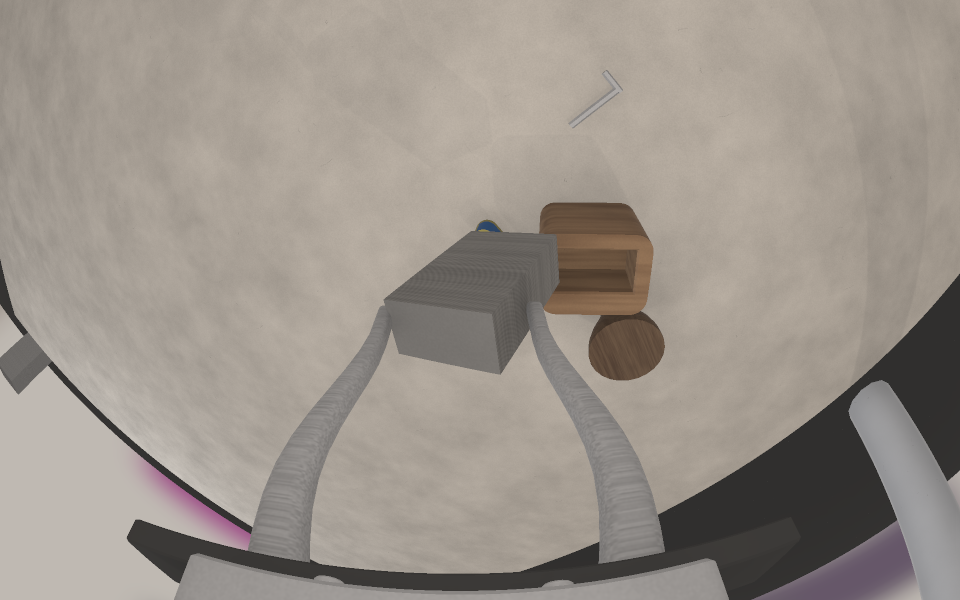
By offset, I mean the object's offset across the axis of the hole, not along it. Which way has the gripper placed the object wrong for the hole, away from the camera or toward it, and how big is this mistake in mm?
Toward the camera, 14.1 mm.
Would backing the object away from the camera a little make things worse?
No
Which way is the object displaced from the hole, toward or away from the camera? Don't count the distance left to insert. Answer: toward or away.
toward
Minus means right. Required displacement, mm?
-37.0 mm
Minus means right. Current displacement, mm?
37.0 mm
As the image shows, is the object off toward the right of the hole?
No
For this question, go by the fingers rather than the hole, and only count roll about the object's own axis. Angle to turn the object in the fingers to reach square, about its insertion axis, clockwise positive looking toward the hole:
+7°
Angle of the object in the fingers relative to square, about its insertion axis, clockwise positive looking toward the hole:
-7°
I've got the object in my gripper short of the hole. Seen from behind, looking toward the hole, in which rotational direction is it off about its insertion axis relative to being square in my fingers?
Counter-clockwise
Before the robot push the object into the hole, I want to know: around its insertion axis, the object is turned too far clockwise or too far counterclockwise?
Too far counterclockwise
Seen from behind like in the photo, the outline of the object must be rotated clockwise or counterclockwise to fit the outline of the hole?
clockwise
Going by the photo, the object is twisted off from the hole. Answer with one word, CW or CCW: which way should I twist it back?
CW
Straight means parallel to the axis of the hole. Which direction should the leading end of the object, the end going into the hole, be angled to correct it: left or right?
left
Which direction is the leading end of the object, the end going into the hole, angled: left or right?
right
